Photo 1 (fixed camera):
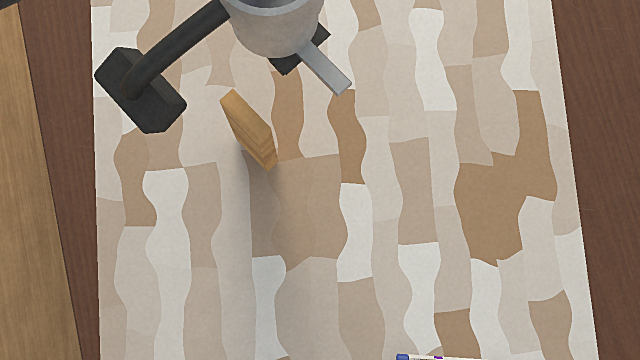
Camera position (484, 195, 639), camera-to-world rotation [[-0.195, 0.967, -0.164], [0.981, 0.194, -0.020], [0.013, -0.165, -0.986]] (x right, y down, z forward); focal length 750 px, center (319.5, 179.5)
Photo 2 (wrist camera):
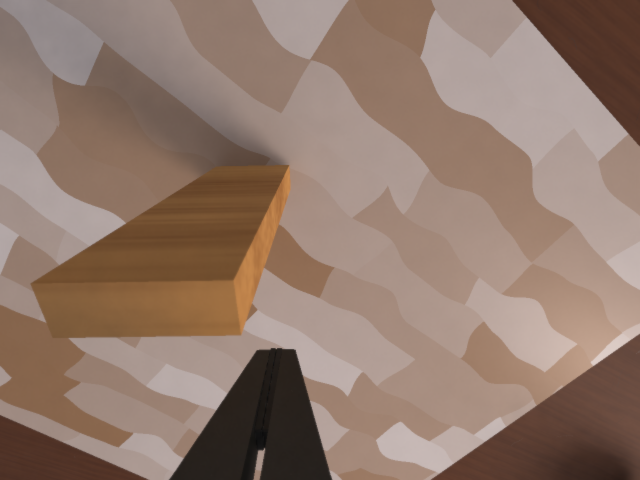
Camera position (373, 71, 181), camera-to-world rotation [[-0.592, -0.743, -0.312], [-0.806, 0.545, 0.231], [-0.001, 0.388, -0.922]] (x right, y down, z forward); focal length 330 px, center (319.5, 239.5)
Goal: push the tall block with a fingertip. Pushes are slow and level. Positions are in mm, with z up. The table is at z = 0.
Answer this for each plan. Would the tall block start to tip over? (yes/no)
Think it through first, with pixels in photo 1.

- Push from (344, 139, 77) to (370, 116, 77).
Center of mass: (251, 134)
Path: (273, 110) to (238, 136)
The push is 77 mm up, and the edge of the base is 7 mm past the center of mass.
Tipping takes table friction over about 0.1, and most tables have more.
Answer: yes
